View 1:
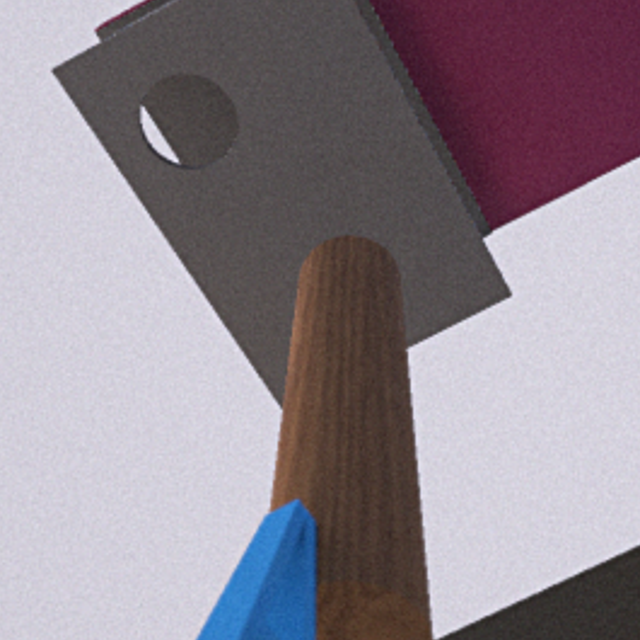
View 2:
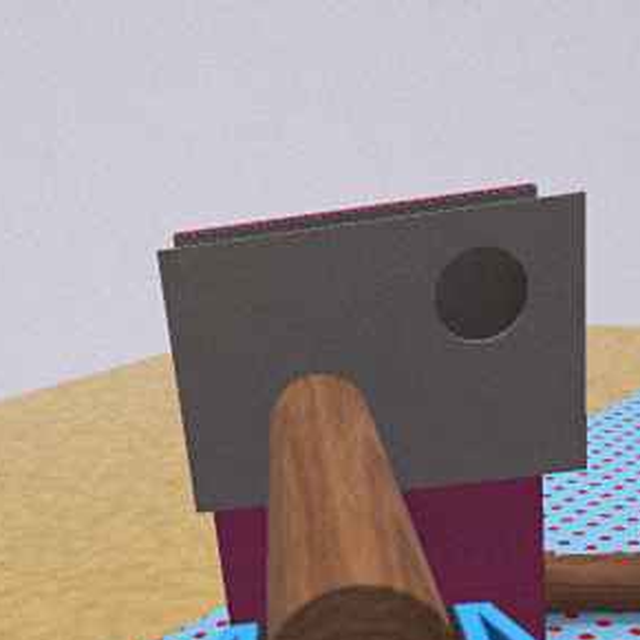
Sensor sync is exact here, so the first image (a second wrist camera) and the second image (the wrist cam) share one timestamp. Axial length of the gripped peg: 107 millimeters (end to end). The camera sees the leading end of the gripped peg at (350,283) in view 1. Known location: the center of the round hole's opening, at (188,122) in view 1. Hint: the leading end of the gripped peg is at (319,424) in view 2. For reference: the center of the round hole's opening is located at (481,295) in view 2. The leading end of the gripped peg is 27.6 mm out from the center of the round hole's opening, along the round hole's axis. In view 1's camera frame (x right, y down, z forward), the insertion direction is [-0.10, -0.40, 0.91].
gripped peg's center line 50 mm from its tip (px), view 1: (348,405)
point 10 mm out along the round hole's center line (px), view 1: (182,135)
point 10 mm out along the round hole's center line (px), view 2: (490,301)
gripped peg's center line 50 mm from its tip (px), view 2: (333,501)
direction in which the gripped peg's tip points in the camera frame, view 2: [0.05, -0.36, 0.93]
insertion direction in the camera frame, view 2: [0.05, -0.36, 0.93]
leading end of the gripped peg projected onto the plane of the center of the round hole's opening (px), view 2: (314,394)
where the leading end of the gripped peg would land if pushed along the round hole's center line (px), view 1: (351,234)

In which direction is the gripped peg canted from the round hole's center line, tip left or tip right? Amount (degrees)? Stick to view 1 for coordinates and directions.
0°

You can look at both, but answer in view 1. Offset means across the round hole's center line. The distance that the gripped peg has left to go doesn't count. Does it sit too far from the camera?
Yes.

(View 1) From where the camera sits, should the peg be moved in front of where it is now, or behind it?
in front
